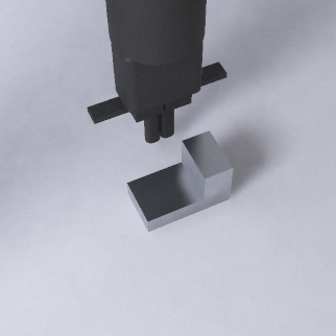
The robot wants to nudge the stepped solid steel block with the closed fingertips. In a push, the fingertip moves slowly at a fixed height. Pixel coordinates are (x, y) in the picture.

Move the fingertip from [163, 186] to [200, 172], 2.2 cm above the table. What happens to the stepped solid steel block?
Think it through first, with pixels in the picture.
In the picture, it goes mostly right.
The center of mass is at [189, 181]. Projected to the push's height, it's at [189, 176].
The push's line passes through the center of mass.
Pushing right, through the center of mass, slides it with almost no turn.
Answer: It slides along with almost no turn.
